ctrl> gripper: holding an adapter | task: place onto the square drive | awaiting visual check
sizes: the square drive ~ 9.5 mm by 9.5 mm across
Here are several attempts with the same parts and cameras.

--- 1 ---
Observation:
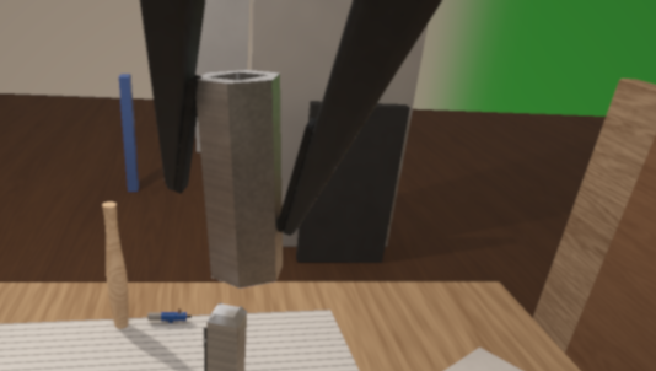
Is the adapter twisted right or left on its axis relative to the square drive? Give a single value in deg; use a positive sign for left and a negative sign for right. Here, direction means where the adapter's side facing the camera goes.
26
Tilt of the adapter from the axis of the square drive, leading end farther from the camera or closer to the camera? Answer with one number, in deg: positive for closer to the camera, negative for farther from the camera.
2
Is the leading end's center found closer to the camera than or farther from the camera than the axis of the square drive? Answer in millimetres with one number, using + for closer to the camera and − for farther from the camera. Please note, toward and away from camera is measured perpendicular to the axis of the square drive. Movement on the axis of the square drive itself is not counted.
3.9
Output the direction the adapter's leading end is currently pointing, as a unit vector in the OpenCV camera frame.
[0.02, 0.87, 0.49]
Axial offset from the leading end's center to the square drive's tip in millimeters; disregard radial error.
15.0 mm

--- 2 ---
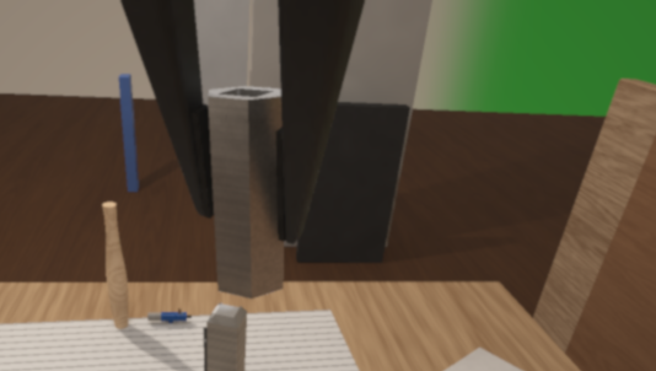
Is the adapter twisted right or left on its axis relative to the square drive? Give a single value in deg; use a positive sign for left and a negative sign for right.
11
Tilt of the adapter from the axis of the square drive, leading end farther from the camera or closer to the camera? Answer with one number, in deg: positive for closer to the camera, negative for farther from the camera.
3
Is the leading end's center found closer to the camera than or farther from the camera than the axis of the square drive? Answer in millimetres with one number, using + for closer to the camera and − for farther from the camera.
2.8
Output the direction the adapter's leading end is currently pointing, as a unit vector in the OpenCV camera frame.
[0.00, 0.88, 0.48]
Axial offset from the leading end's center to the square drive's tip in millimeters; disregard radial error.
11.3 mm

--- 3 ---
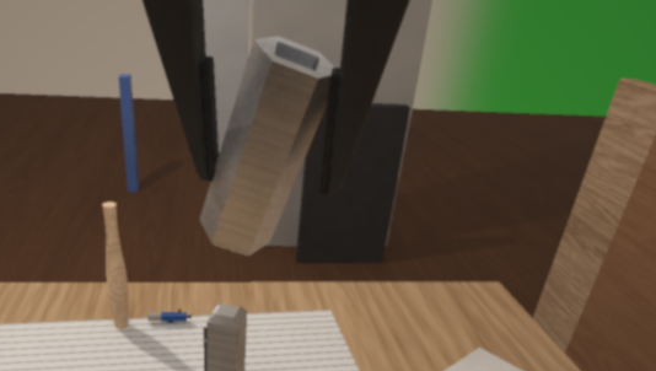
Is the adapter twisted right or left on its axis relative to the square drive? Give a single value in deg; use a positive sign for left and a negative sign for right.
-12
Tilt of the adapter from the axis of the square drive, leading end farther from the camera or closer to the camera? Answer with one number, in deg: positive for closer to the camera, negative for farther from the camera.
-12
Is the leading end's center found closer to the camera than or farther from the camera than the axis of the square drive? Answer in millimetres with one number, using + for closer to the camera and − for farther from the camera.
-4.2
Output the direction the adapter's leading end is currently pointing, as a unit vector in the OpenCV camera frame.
[-0.32, 0.70, 0.63]
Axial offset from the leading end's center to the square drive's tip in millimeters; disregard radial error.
22.6 mm

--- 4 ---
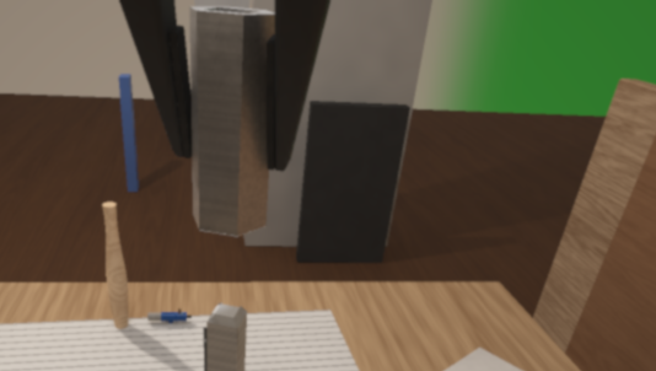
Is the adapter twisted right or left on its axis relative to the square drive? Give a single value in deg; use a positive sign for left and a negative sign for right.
0
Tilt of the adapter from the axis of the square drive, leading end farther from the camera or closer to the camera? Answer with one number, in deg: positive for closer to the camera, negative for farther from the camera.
0
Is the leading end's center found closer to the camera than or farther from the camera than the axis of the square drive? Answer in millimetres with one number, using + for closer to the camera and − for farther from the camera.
0.0
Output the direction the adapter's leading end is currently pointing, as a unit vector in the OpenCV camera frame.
[-0.06, 0.86, 0.51]
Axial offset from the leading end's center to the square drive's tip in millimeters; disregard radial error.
27.7 mm

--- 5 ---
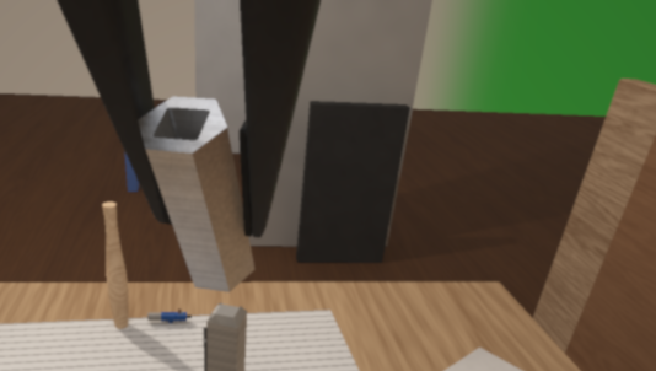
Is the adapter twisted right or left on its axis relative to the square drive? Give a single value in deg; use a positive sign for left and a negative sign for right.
-1
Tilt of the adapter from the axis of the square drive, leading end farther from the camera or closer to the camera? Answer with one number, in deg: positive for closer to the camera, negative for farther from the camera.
-24
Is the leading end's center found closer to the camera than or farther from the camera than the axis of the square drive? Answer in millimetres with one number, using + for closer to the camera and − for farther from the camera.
-4.7
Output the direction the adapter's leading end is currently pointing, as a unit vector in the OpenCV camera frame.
[0.09, 0.57, 0.82]
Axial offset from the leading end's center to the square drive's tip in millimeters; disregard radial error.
11.9 mm

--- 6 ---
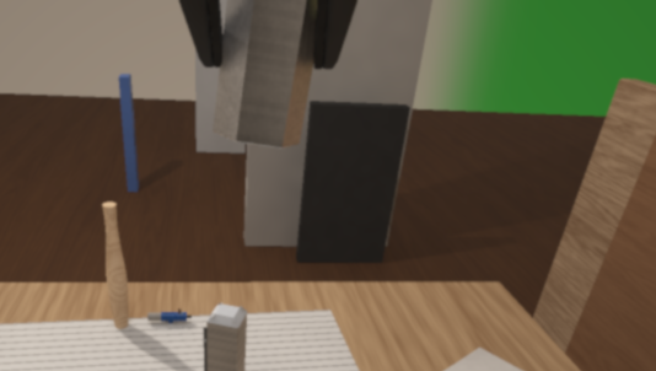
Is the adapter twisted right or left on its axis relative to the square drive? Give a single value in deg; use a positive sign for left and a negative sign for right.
-19
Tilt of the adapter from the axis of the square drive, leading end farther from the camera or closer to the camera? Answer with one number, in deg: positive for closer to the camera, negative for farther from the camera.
6
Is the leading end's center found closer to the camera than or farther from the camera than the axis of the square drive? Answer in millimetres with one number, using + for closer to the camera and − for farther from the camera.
7.6
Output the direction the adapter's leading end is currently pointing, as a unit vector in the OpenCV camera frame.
[-0.16, 0.89, 0.42]
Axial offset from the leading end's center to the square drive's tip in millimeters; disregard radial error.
51.4 mm

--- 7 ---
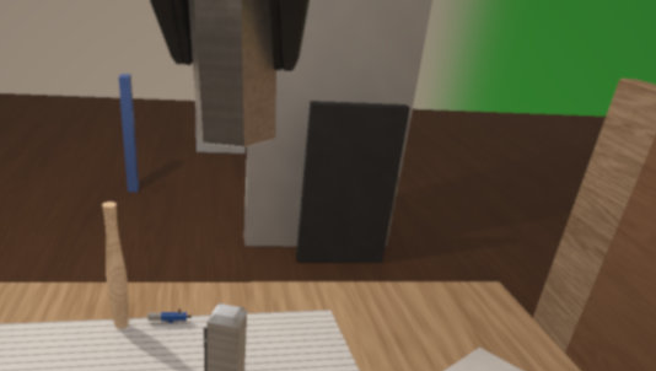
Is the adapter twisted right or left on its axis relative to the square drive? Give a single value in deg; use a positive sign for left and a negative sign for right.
1
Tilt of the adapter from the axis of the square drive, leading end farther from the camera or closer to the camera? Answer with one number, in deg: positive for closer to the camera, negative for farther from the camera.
-1
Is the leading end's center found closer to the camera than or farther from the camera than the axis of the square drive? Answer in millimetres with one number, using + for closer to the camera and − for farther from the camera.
-0.7
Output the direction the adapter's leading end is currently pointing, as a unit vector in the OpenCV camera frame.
[-0.01, 0.84, 0.54]
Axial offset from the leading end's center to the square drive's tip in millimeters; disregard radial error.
49.6 mm

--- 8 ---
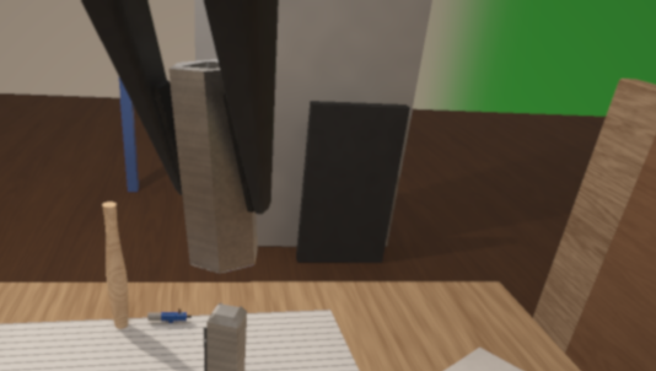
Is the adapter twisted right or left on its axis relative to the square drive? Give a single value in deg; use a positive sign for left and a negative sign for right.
19
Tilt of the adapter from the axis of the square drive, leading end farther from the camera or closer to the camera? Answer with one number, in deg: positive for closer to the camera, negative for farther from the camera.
1
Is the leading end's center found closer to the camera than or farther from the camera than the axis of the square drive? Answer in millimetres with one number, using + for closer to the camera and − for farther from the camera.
-1.7
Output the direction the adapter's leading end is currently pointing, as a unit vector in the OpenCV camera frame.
[0.02, 0.87, 0.50]
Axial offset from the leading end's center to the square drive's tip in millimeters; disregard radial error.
16.3 mm
